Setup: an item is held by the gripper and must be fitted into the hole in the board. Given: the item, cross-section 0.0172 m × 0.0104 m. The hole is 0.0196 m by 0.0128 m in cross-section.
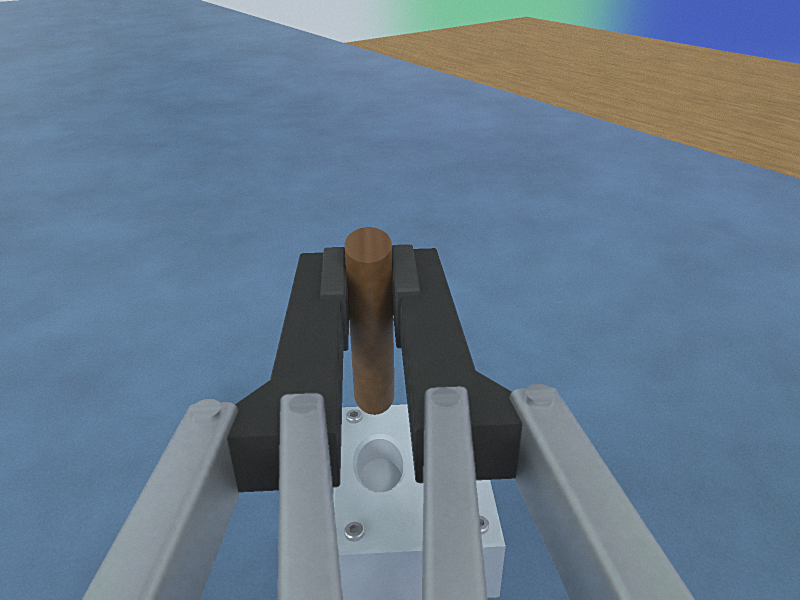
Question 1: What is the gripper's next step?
It's lined up and straight, so guide it straight in.
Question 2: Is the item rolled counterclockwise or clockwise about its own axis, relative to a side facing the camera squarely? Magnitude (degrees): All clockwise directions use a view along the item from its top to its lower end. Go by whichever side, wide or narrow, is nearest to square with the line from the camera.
0°
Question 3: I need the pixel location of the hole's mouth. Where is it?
[379, 461]
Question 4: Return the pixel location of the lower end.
[374, 391]
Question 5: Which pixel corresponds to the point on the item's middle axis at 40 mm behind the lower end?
[368, 252]
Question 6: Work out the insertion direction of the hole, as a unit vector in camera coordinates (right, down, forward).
[0.02, 0.85, 0.53]
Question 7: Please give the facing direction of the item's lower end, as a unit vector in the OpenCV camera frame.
[0.02, 0.85, 0.53]
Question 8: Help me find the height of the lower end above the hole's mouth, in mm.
24.1 mm
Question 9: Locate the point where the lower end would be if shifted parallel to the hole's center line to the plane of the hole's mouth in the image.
[377, 459]
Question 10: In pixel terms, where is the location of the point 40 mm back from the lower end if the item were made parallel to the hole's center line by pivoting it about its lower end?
[368, 252]
